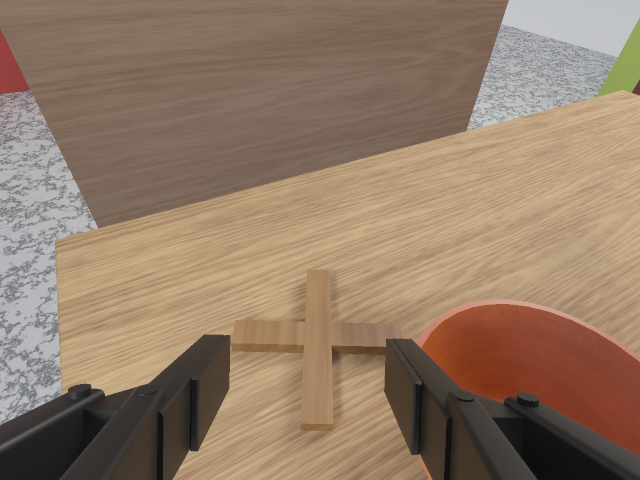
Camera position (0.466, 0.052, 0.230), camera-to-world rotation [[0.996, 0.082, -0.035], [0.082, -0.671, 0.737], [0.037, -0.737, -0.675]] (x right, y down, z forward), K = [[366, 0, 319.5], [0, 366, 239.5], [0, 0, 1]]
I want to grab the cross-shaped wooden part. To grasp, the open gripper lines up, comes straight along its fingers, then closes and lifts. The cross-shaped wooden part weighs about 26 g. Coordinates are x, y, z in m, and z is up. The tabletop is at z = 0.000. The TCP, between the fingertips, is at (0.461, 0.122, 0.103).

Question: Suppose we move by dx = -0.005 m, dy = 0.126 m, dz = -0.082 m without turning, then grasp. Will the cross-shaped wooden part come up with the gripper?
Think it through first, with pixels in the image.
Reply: Open fingertips: (279, 266) and (354, 268)
Their height above the table: 0.021 m
Way in: clear.
Between the pads: nothing. They close 0.004 m to the side of it.
Answer: No.

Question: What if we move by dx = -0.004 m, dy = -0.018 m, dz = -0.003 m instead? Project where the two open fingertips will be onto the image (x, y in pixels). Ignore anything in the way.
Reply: (206, 414) and (374, 417)

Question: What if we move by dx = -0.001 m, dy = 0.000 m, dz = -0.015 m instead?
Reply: (233, 381) and (377, 383)
